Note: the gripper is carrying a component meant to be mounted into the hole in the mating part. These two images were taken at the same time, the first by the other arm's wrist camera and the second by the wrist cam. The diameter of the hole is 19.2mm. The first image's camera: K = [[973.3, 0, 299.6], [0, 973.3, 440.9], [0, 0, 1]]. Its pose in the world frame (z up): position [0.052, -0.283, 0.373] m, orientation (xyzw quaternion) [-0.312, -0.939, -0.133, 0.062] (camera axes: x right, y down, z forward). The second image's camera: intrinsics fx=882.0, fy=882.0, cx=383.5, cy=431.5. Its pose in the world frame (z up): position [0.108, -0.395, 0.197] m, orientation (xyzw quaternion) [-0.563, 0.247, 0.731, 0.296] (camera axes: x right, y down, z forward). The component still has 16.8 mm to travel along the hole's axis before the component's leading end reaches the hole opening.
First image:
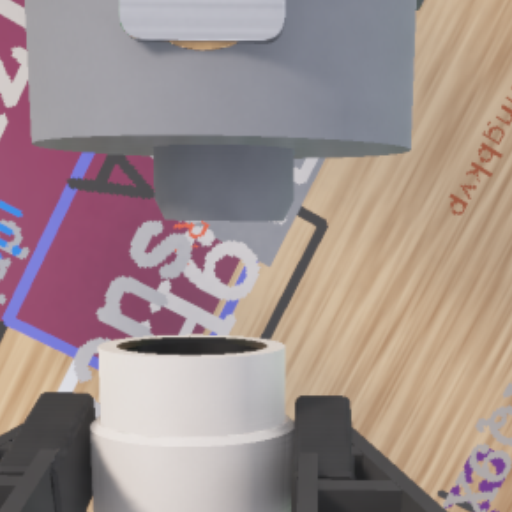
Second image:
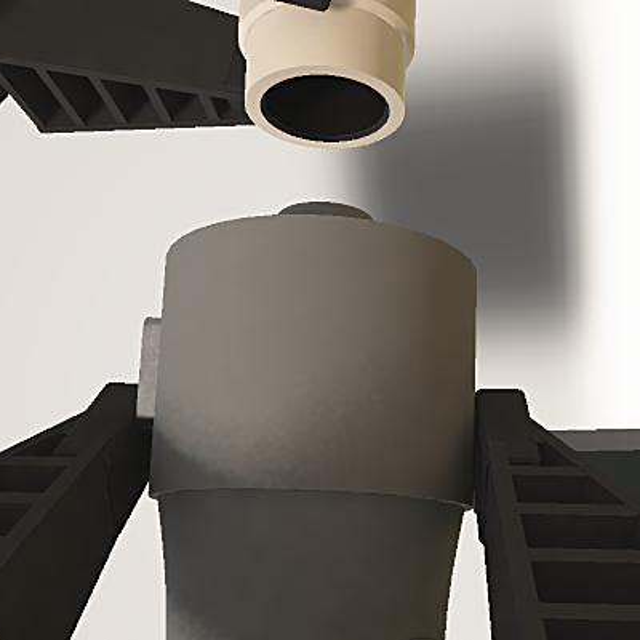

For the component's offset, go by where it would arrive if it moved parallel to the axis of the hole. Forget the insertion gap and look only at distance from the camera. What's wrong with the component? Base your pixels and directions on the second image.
Too far from the camera.
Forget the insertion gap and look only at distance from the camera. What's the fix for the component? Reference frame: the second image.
Move it toward the camera.
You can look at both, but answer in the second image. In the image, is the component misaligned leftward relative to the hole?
No
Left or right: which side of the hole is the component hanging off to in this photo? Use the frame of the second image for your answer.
right
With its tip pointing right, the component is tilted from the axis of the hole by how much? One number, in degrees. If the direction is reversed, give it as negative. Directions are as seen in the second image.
1
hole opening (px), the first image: (192, 345)
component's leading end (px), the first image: (224, 220)
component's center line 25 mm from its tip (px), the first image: (223, 19)
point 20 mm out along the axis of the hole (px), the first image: (190, 195)
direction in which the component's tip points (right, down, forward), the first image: [-0.01, 0.97, 0.23]
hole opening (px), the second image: (325, 110)
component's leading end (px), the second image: (325, 221)
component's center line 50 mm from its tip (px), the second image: (311, 532)
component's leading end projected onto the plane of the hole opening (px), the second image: (328, 124)
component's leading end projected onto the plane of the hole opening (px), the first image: (225, 345)
